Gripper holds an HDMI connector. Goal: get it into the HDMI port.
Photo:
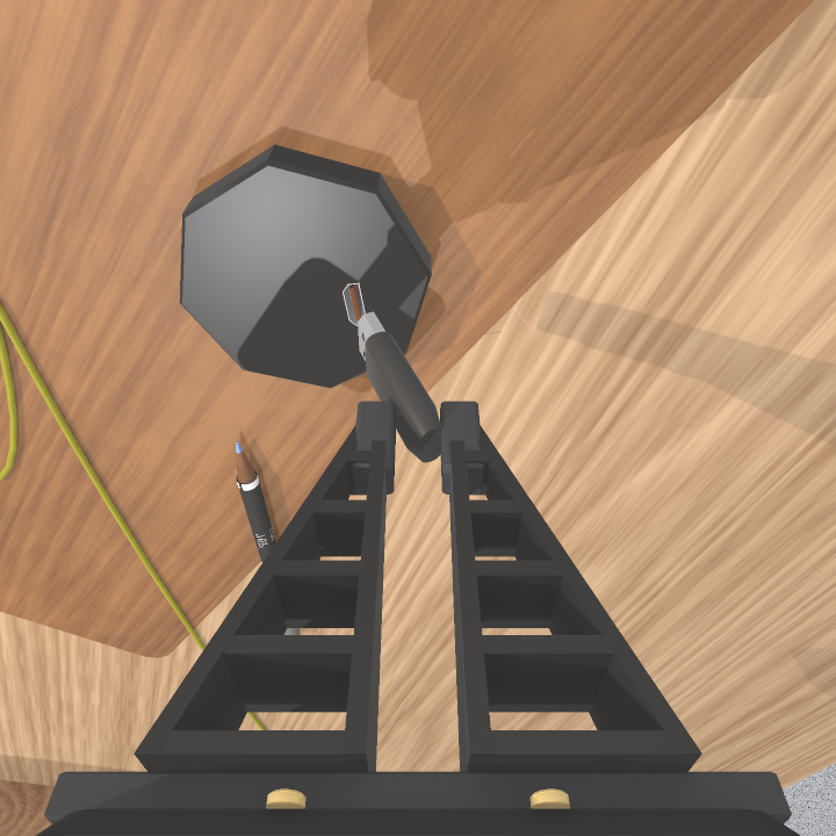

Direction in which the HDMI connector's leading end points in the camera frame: [-0.40, -0.68, 0.61]
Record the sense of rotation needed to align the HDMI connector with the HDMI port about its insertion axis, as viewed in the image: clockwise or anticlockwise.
anticlockwise
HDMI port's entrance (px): (354, 305)
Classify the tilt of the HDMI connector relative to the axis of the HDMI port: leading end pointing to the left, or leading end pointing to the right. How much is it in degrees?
Left, 25 deg
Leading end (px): (366, 333)
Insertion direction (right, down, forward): [0.00, -0.67, 0.75]
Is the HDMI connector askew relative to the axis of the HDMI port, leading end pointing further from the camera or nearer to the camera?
Nearer
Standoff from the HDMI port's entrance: 26.5 mm
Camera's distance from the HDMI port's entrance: 20.1 cm
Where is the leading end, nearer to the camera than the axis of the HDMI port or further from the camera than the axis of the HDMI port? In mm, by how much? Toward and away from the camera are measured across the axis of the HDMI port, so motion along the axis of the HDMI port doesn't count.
Nearer, 8.5 mm
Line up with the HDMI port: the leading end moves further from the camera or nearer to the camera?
Further
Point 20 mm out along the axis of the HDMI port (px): (349, 343)
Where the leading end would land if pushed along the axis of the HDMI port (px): (371, 283)
